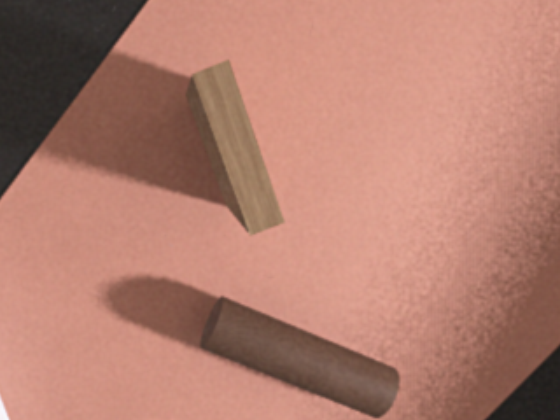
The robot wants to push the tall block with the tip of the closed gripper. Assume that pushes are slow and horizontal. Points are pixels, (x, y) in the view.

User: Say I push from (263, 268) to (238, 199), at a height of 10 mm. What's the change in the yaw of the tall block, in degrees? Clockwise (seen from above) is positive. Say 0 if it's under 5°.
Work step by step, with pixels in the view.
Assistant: In the view, it goes mostly up.
The center of mass is at (227, 148). Projected to the push's height, it's at (220, 147).
The push's line passes through the center of mass.
Pushing up, through the center of mass, slides it with almost no turn.
Answer: 0
